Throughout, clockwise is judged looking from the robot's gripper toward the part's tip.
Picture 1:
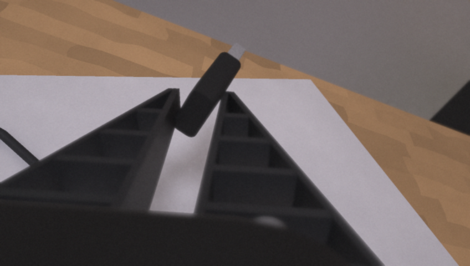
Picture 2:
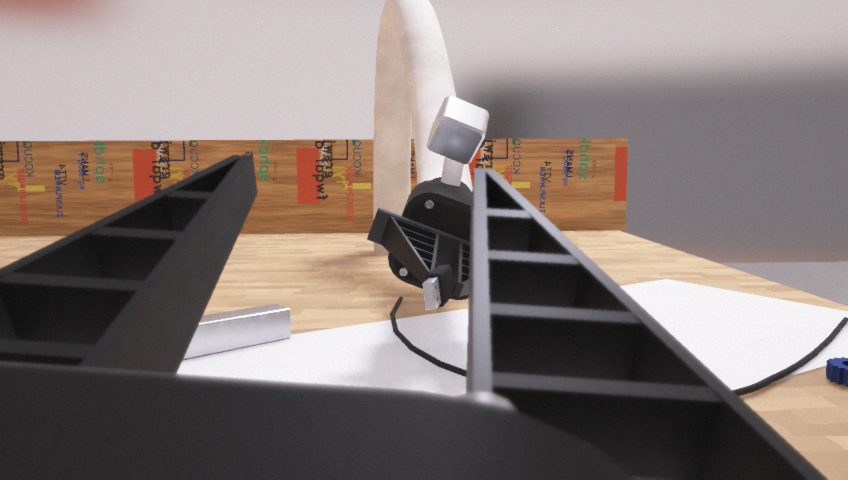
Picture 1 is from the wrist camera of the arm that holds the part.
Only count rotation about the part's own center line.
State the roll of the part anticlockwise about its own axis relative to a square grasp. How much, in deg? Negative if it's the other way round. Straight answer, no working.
-29
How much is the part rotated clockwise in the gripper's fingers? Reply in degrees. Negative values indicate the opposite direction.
29
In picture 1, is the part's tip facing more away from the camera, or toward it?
Away
